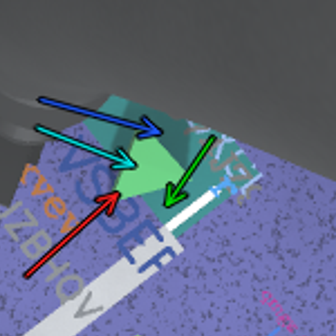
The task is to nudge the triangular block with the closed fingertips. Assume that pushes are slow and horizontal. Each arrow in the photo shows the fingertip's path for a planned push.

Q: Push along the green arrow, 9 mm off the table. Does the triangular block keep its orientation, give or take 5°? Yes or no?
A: No
